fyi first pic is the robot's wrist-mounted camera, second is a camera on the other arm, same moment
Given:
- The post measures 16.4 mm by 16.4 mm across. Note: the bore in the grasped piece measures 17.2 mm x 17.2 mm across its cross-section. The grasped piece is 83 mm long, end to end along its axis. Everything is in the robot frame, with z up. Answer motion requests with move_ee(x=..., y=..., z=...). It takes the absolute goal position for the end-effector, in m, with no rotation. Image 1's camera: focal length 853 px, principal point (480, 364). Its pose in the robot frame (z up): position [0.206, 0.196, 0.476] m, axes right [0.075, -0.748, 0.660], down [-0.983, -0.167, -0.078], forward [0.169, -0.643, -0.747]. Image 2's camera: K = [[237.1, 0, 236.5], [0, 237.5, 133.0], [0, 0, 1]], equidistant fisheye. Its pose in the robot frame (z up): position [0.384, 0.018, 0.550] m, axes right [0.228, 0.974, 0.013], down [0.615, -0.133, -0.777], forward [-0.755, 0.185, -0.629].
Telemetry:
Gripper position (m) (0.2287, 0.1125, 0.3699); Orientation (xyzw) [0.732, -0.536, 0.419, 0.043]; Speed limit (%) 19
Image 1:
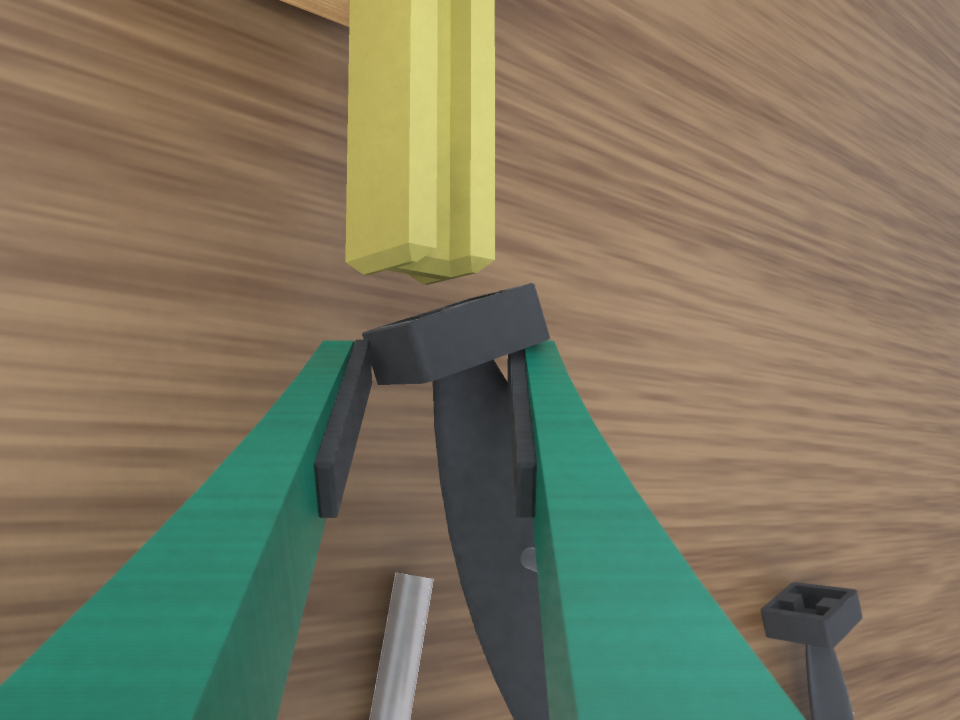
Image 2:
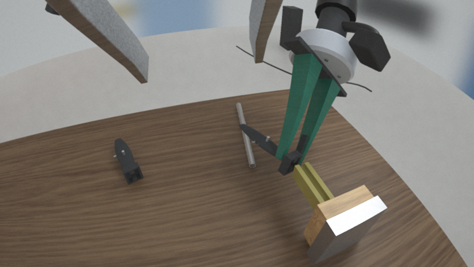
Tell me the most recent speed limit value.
19%

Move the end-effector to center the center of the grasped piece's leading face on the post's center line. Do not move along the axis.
move_ee(x=0.2283, y=0.1169, z=0.3693)

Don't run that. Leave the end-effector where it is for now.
move_ee(x=0.2287, y=0.1125, z=0.3699)
